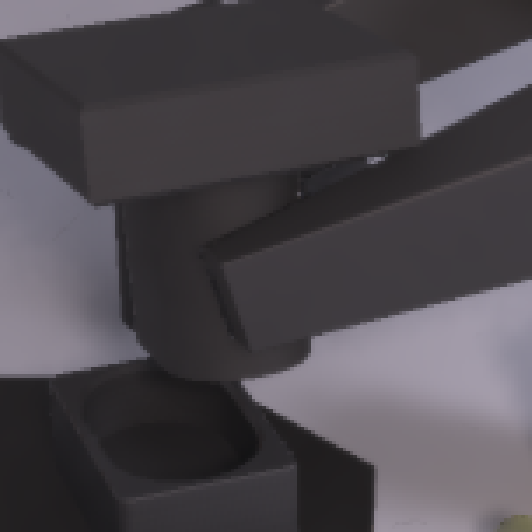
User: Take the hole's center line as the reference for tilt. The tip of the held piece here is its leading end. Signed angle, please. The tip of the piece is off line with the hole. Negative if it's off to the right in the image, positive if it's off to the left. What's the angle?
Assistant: -3°

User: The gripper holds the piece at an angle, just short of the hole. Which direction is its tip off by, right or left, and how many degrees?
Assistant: Right, 3 degrees

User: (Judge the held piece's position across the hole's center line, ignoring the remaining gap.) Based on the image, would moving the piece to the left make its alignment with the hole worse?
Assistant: No

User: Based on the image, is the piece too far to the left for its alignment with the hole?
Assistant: No

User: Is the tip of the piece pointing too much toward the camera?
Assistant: Yes

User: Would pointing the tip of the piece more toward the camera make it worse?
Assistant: Yes

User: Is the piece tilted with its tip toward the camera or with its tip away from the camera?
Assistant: It's tilted 10° with its tip toward the camera.
